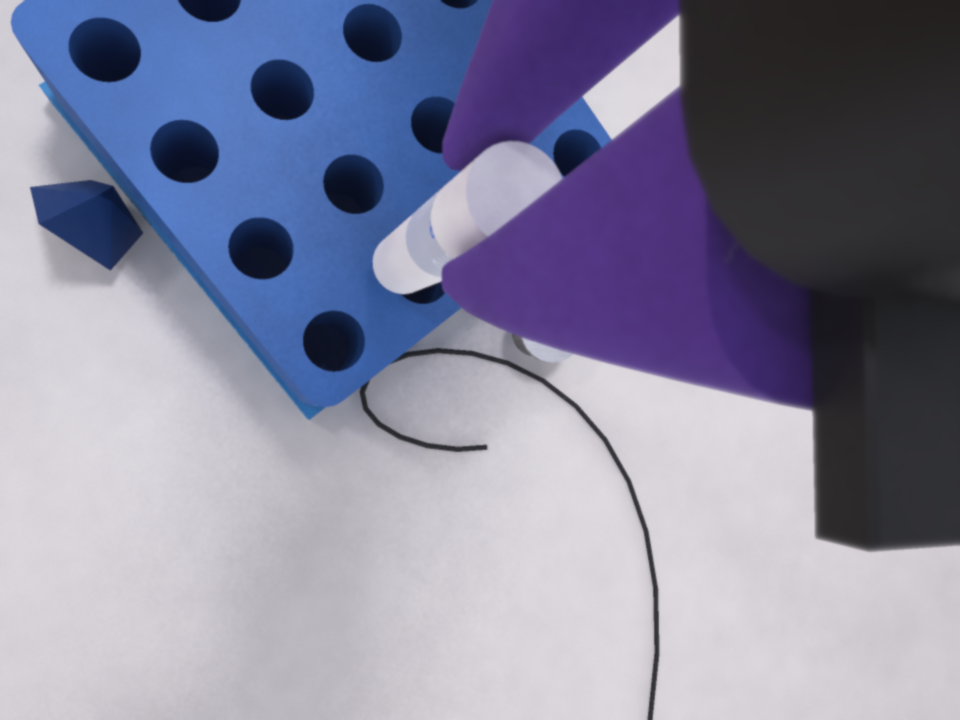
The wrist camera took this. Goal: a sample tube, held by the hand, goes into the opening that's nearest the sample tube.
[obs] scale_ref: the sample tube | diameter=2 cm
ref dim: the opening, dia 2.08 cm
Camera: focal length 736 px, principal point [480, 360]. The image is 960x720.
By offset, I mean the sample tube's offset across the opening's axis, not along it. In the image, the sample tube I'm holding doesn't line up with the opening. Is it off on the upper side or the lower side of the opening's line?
upper
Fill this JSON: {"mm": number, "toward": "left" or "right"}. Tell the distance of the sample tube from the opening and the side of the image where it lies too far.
{"mm": 9.0, "toward": "left"}
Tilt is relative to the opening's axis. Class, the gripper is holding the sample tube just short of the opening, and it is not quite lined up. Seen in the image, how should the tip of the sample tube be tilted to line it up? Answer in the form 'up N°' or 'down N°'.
down 3°
